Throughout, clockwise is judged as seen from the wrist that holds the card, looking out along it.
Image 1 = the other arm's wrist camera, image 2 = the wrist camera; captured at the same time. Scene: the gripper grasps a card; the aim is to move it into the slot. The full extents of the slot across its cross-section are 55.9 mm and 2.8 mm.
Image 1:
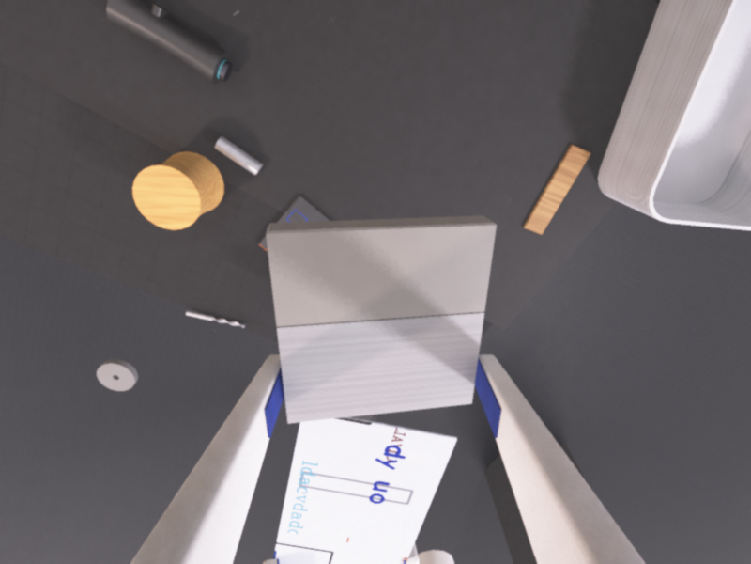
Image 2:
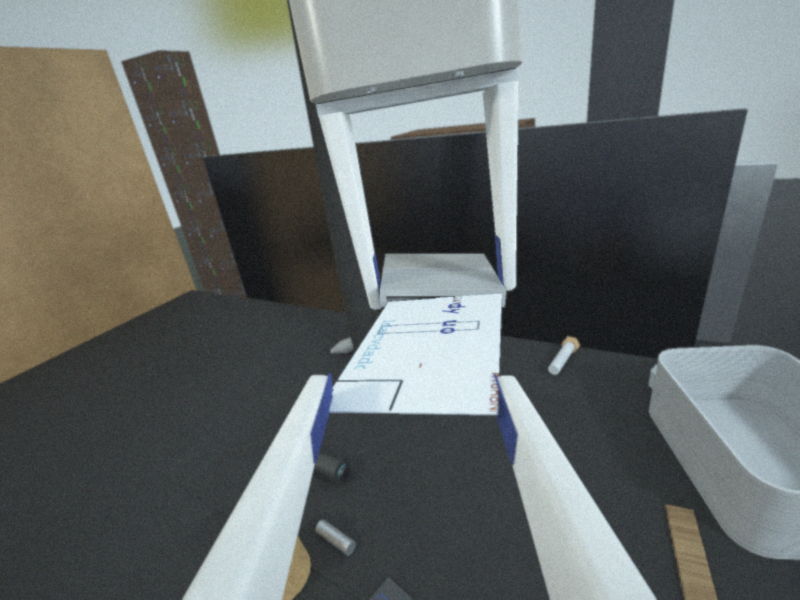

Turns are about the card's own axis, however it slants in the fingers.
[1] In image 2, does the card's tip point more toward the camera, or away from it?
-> Away

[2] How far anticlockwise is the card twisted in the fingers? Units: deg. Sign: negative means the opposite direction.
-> 10

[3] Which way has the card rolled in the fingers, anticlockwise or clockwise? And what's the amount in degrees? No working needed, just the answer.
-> Anticlockwise, 10°
